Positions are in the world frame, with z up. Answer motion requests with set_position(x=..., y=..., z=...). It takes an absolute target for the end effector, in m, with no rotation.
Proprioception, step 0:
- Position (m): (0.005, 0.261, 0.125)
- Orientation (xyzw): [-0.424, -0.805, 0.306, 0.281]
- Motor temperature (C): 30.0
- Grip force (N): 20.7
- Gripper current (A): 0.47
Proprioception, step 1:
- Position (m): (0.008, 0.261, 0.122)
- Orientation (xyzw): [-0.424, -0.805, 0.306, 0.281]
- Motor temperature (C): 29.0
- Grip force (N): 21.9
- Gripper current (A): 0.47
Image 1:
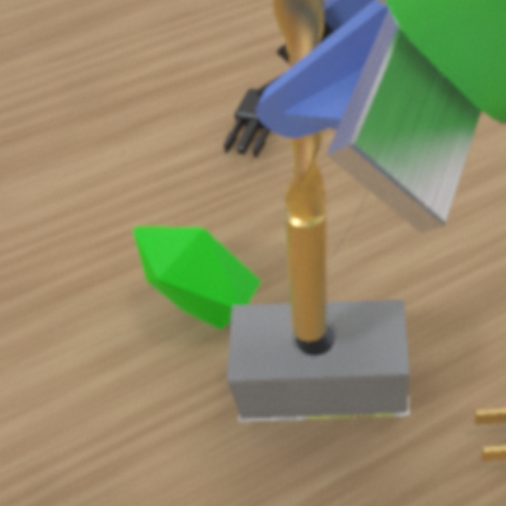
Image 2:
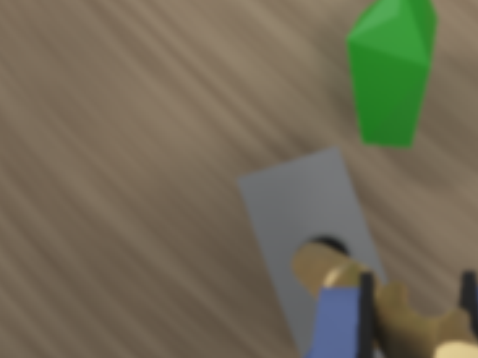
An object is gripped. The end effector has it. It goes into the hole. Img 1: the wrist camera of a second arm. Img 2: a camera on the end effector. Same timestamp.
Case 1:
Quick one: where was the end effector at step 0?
(0.005, 0.261, 0.125)
